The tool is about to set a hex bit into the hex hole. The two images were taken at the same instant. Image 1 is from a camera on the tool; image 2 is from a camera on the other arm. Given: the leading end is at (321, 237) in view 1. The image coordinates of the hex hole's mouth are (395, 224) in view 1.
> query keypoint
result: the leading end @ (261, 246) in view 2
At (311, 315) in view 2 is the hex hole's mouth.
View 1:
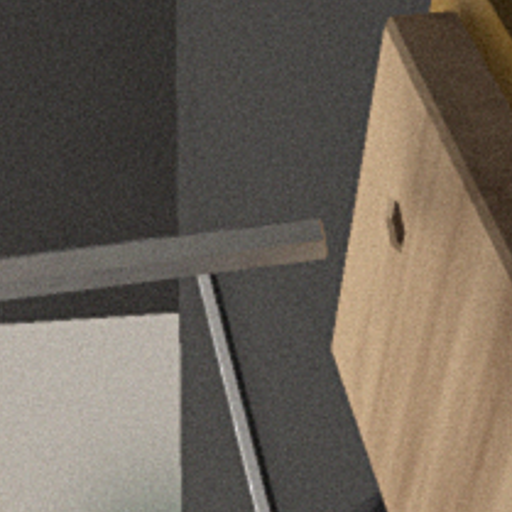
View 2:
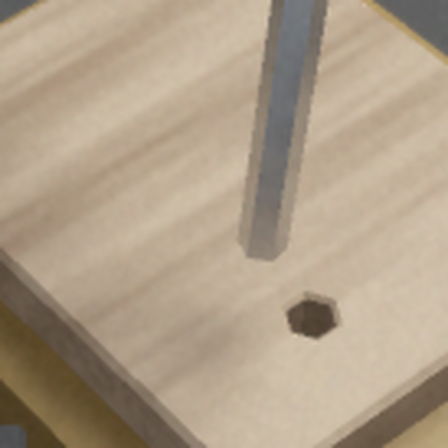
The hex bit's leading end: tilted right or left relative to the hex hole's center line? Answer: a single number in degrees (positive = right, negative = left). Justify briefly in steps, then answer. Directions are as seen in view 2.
Leading end at (261, 246)
20 mm back along its center line: (285, 94)
If it were straight, that would be at (270, 103)
The difference has a component of 14.0 px right
At about 11.14 px/mm, that's 14.0 / 11.14 = 1.3 mm
Its rear end leans asin(1.3 / 20) = 4° that way, so its leading end points left
So: -4
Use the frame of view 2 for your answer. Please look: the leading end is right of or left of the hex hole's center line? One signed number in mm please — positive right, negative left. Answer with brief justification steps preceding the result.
Leading end at (261, 246), hex hole at (311, 315)
Gap along the axis ≈ 9.3 mm
Pushed straight in, it lands at (258, 306)
Its miss has a component of 53.3 px left
Scale that way ≈ 10.1 px/mm
Offset = 53.3 / 10.1 = 5.3 mm
So: -5.3
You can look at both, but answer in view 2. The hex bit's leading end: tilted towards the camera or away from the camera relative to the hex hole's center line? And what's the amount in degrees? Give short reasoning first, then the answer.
If it were straight, the hex bit would be seen about 40° from end-on
It's seen about 44° from end-on
Its rear end leans 44 - 40 = 4° away from the camera, so its leading end points towards the camera
So: 4° towards
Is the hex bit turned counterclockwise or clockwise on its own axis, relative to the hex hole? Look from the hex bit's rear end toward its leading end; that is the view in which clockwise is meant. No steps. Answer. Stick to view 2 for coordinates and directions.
Counterclockwise
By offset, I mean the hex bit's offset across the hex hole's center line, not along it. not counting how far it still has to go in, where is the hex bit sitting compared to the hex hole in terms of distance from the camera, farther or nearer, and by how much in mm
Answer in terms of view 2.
farther, 0.6 mm
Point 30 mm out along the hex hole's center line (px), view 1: (118, 243)
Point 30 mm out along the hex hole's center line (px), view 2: (329, 106)
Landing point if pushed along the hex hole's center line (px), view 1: (411, 230)
